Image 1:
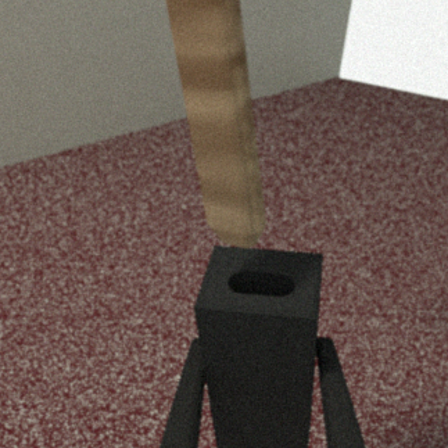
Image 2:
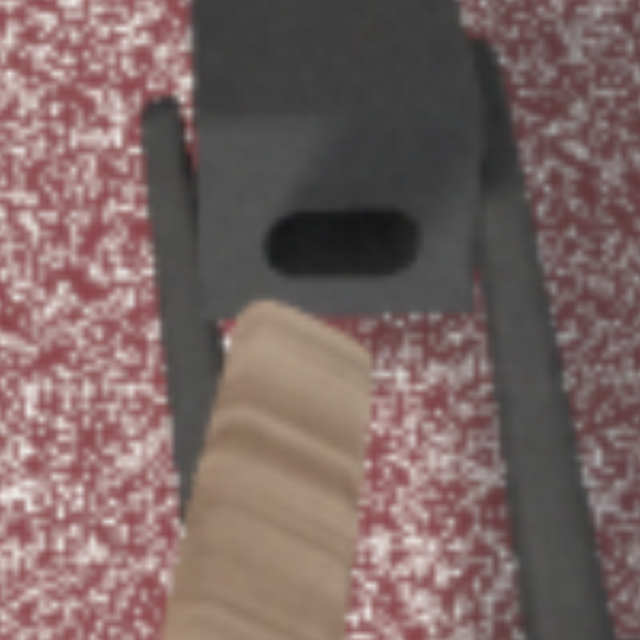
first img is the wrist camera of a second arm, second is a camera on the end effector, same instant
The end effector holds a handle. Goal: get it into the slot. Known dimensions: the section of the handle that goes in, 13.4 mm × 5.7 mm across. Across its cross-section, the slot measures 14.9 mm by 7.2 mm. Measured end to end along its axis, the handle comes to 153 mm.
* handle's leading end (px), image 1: (238, 241)
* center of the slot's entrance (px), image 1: (261, 283)
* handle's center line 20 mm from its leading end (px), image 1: (223, 142)
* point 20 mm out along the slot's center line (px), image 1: (258, 207)
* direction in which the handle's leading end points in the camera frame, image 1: [0.12, 0.82, 0.56]
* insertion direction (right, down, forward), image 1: [0.03, 0.69, 0.72]
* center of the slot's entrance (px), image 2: (342, 244)
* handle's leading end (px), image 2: (307, 335)
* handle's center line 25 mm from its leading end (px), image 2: (288, 442)
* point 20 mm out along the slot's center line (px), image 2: (357, 357)
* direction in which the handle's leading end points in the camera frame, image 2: [0.12, -0.51, 0.85]
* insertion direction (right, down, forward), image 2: [-0.01, -0.67, 0.74]
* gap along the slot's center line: 13 mm
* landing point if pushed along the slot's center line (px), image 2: (300, 264)
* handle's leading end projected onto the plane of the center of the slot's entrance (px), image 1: (242, 288)
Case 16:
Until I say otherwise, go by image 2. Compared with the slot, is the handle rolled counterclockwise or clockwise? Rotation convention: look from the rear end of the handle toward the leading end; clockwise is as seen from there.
clockwise
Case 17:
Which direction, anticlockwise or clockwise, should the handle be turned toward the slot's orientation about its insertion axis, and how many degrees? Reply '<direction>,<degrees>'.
anticlockwise,26
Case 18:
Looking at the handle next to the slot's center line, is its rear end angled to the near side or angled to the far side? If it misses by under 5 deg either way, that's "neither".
near side
